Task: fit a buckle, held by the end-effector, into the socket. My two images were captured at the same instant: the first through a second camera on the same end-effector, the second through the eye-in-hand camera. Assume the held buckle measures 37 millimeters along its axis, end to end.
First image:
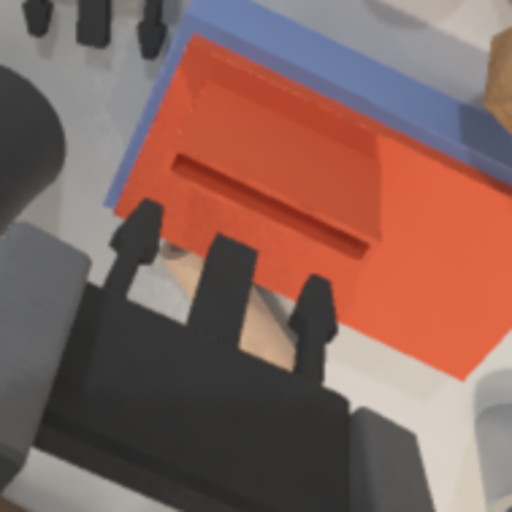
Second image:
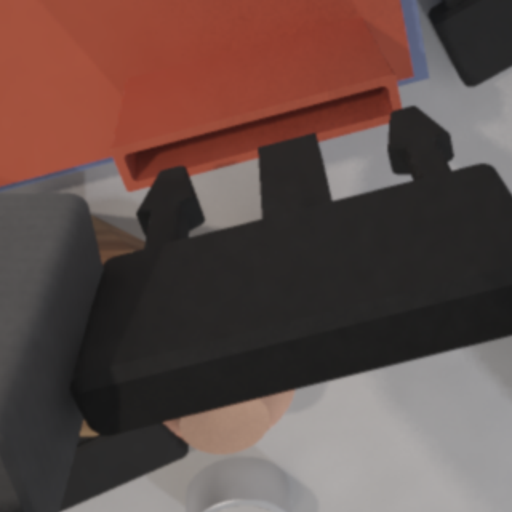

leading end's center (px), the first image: (234,247)
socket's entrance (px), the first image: (269,207)
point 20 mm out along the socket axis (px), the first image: (249,295)
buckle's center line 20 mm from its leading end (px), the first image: (205,358)
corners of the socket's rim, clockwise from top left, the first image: (178,151), (371,244), (359,261), (169,170)
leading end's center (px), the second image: (290,152)
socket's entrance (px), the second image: (259,134)
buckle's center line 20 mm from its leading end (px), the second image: (303,242)
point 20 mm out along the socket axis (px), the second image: (270,215)
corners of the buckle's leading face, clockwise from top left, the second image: (156,171), (417,104), (423,133), (167,199)
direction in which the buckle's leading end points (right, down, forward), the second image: [-0.08, -0.41, 0.91]
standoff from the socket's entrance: 10.4 mm
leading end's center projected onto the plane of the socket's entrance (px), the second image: (282,115)
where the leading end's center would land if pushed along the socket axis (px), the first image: (245,205)
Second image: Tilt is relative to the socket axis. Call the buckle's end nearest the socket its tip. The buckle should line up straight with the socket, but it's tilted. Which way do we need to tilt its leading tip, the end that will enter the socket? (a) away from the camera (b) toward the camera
b
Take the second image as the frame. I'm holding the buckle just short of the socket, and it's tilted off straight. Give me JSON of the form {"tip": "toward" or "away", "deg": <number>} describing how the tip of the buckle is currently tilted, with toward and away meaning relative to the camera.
{"tip": "away", "deg": 3}
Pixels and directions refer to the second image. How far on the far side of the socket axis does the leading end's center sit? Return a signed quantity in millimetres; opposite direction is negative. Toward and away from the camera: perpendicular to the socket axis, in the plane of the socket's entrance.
-2.3
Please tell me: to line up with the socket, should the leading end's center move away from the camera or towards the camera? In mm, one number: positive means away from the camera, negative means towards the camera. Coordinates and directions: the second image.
2.3
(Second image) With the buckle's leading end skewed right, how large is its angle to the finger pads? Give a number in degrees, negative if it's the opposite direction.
-5
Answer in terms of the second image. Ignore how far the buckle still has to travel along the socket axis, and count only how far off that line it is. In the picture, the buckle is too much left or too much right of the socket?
Too much right
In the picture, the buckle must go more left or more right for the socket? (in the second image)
More left
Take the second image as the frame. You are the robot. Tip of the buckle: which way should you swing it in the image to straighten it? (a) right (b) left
b
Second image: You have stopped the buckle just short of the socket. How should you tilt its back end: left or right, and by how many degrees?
Right, 2°
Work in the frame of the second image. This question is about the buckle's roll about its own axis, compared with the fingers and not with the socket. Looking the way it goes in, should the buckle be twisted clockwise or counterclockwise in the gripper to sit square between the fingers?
It should be twisted clockwise in the gripper.
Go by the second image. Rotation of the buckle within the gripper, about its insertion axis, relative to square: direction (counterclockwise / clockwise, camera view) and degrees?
counterclockwise, 13°
